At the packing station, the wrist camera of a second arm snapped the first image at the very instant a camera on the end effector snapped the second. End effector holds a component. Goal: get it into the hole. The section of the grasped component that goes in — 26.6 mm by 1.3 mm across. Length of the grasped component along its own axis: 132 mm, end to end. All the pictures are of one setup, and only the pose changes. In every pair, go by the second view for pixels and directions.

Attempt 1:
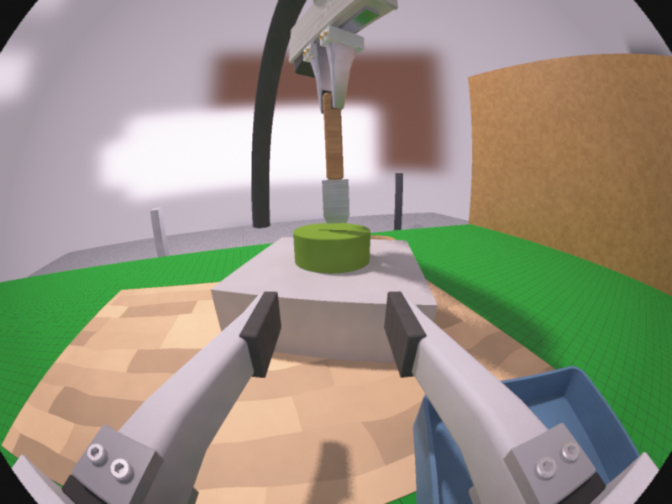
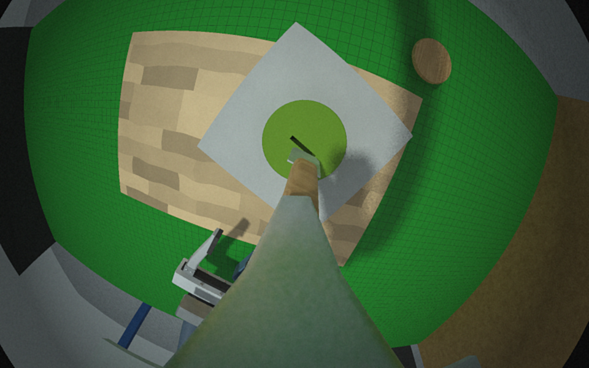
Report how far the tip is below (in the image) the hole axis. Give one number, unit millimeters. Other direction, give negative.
+3.5
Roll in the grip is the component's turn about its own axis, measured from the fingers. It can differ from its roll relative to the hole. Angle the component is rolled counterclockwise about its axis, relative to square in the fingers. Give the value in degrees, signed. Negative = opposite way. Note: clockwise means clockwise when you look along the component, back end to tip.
-26
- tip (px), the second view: [306, 152]
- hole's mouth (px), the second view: [302, 147]
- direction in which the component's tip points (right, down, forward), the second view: [0.11, -0.39, 0.91]
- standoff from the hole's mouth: 7.6 mm

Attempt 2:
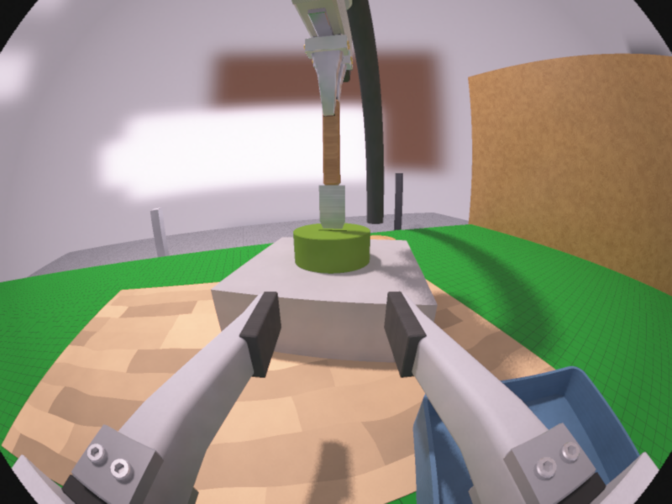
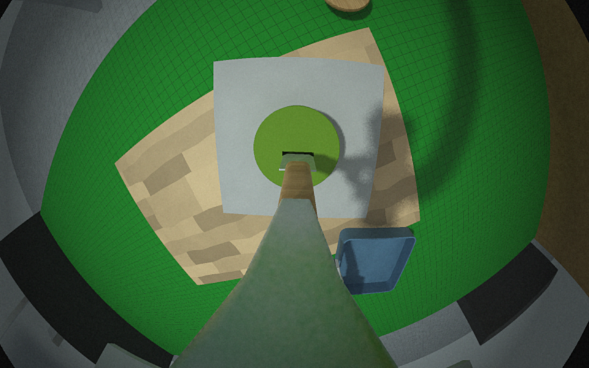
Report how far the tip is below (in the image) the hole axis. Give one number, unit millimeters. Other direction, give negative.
0.0
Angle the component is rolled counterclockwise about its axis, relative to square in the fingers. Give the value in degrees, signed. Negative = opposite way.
0
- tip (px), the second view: [298, 154]
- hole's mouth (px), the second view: [298, 154]
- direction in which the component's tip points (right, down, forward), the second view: [0.05, -0.38, 0.93]
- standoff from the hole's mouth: 1.9 mm

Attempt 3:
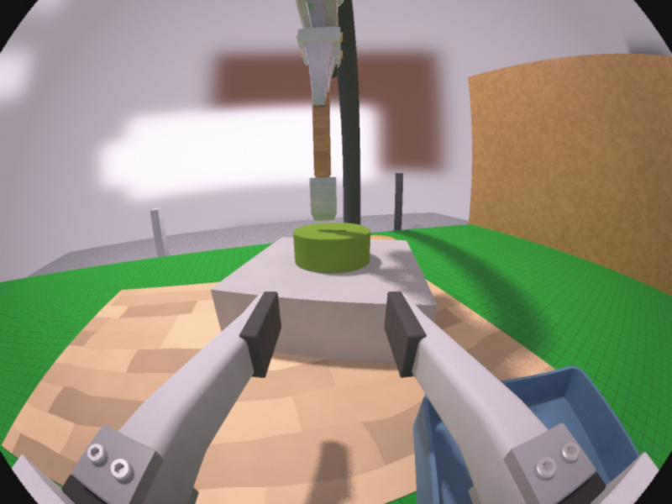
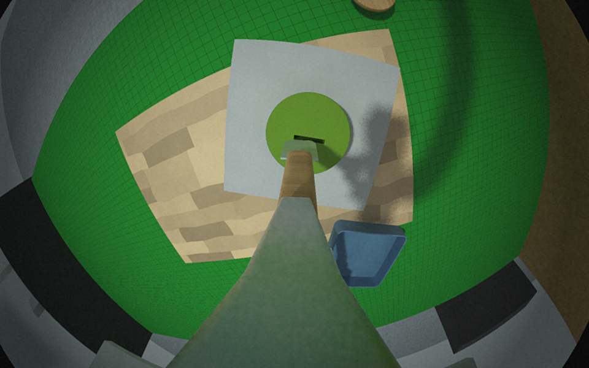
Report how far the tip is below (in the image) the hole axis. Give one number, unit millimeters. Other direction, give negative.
-1.1
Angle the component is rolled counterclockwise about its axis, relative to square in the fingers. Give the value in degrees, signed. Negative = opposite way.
0
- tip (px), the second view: [300, 140]
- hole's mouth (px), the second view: [309, 139]
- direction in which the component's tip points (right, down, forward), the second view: [0.06, -0.47, 0.88]
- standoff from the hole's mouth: 10.2 mm

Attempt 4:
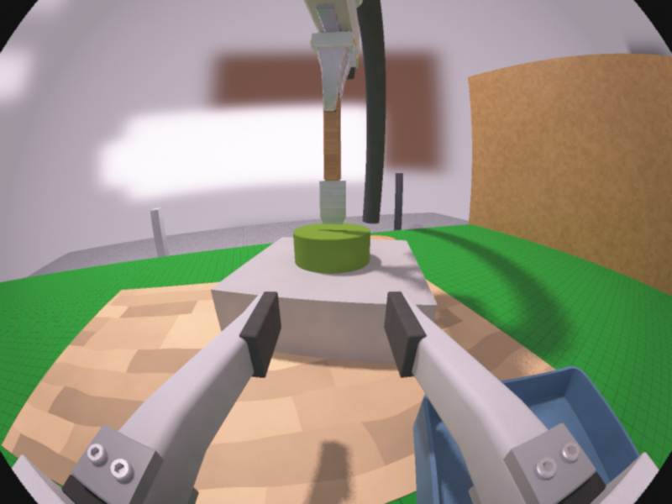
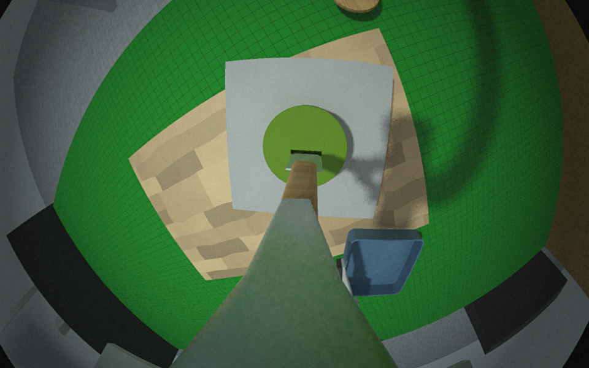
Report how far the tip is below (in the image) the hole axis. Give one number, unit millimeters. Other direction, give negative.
0.0
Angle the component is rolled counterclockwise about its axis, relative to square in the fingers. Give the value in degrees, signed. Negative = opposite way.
0
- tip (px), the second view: [306, 154]
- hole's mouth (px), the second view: [306, 152]
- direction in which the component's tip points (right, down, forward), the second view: [0.12, -0.38, 0.92]
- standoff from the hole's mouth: 6.3 mm

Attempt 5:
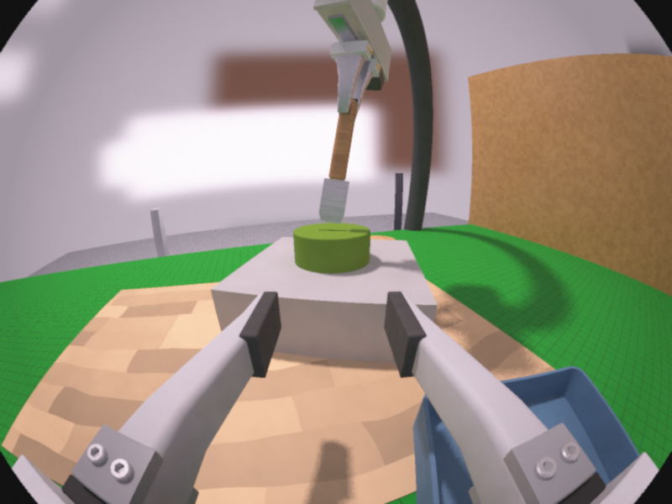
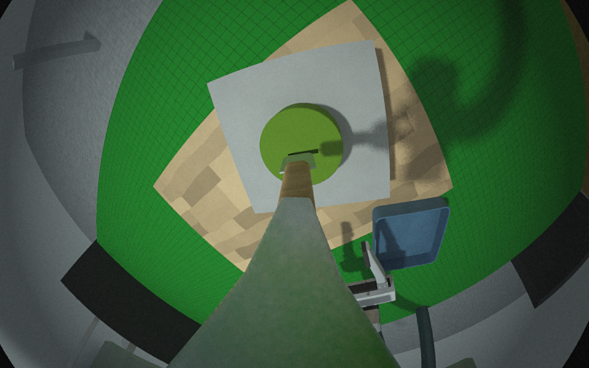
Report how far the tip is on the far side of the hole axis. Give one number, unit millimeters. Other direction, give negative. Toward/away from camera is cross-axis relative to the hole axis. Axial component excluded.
-0.9
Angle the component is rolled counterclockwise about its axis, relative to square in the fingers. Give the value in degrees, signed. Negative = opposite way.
+11
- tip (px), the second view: [298, 154]
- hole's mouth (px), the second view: [302, 153]
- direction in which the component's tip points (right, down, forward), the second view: [0.05, -0.38, 0.93]
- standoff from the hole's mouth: 8.1 mm
